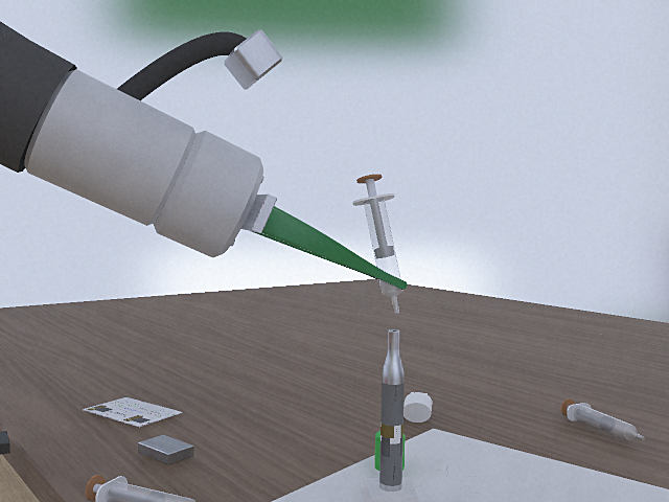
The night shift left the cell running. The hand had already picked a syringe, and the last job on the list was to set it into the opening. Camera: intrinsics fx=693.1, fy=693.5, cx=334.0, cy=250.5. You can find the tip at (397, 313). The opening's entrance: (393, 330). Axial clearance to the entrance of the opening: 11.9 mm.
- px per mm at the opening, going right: 1.5
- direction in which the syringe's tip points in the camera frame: [0.19, 0.97, -0.13]
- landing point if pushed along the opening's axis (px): (396, 330)
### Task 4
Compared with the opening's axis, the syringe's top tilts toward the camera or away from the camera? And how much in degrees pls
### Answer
11° away
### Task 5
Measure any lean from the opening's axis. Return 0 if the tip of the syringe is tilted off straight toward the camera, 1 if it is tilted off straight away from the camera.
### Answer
0
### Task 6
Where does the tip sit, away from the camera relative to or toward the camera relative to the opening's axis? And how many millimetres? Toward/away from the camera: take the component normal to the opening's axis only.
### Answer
Hard to tell from this view: somewhere between 3 mm toward and 13 mm away. A closer look or another angle would help.
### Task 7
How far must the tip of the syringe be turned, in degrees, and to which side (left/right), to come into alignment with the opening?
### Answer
13 degrees, left
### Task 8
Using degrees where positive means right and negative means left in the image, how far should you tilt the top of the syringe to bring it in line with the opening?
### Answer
13°
